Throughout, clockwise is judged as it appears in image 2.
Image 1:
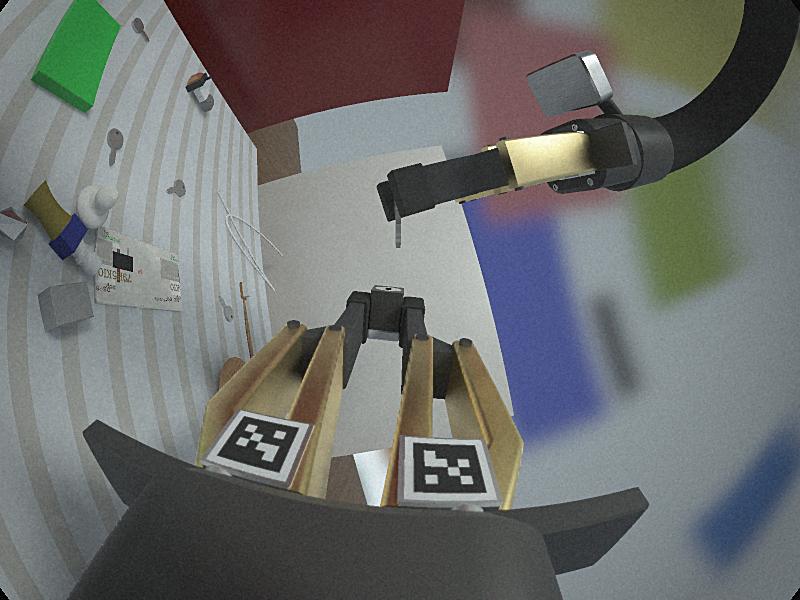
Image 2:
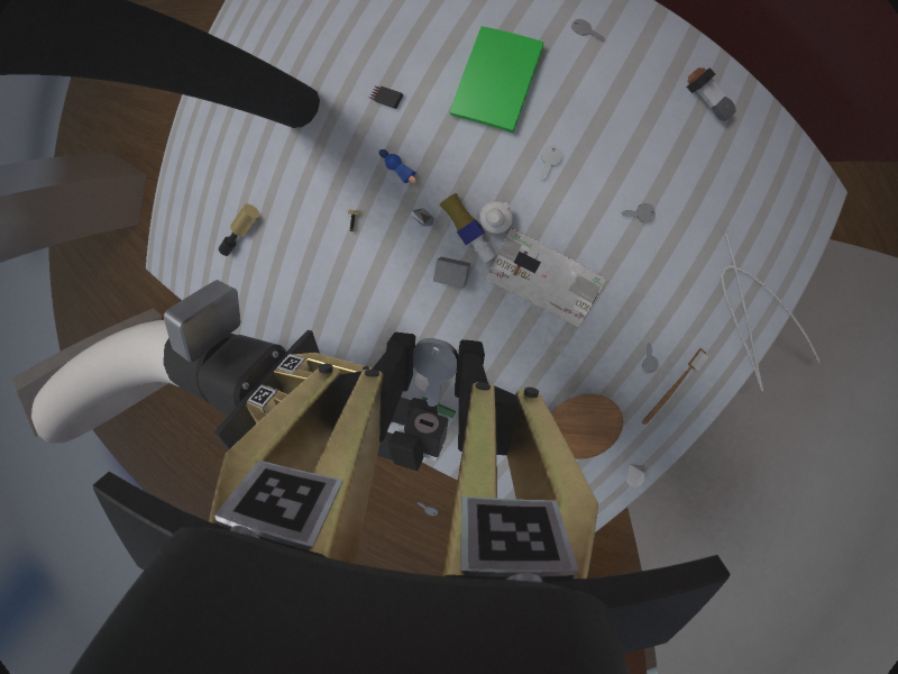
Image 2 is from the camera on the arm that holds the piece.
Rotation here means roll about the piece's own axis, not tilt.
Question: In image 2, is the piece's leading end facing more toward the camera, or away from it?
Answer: Away
